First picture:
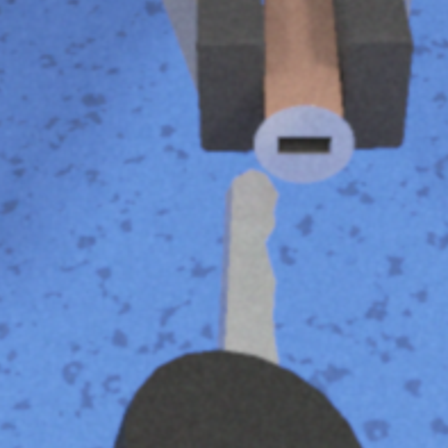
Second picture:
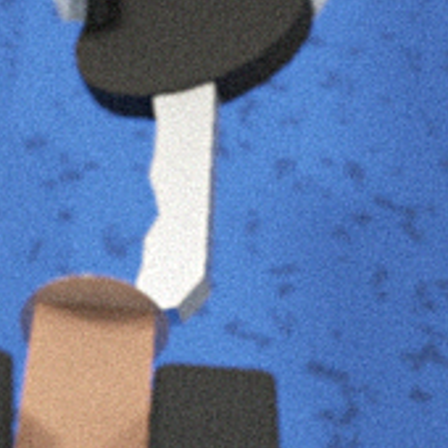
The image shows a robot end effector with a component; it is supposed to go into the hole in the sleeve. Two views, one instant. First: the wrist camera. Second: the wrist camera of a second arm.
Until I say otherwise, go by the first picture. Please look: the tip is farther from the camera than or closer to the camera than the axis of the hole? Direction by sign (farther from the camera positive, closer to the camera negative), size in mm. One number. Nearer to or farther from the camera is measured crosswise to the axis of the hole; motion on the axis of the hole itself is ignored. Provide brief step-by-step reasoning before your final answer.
The first picture: tip at (254, 178), hole at (304, 145)
The second picture: tip at (168, 316), hole at (93, 328)
Let g be the gap along the axis, d the offset away from the first picture's camera, and s the offset to the right in the first picture
s ≈ -6.2 mm
In the first picture it looks 3.8 mm out along the axis: 0.64 g + 0.77 d + 0.03 s = 3.8
In the second picture it looks 1.7 mm out along the axis: 0.73 g - 0.68 d + 0.01 s = 1.7
Solving: g = 4.1 mm, d = 1.8 mm
So: +1.8
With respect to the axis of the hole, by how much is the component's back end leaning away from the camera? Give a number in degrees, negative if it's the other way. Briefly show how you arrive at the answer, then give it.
If it were straight, the component would be seen about 41° from end-on
It's seen about 41° from end-on
Its back end leans 41 - 41 = 0°
So: 0
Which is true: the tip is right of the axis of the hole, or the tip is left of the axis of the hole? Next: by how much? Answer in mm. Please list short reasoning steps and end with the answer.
Tip at (254, 178), hole at (304, 145)
Gap along the axis ≈ 4.1 mm
Pushed straight in, it lands at (254, 157)
Its miss has a component of 49.7 px left
Scale that way ≈ 7.96 px/mm
Offset = 49.7 / 7.96 = 6.2 mm
So: Left, 6.2 mm
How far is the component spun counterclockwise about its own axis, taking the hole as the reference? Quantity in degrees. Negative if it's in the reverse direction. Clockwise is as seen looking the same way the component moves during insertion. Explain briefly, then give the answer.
Across its tip, its midline runs from (247, 175) to (261, 180)
Matched to the hole, that would run from (246, 178) to (262, 178)
So it's rolled about 23° clockwise
So: -23
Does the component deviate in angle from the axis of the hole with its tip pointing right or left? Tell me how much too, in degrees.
Right, 1°
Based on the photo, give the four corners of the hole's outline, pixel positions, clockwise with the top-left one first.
(277, 136), (331, 136), (330, 153), (276, 153)
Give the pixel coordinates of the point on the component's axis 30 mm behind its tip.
(249, 366)
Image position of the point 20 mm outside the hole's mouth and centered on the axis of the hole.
(309, 258)
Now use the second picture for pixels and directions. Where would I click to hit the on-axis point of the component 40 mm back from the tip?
(190, 44)
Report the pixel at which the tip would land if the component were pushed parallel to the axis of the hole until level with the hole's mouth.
(166, 351)
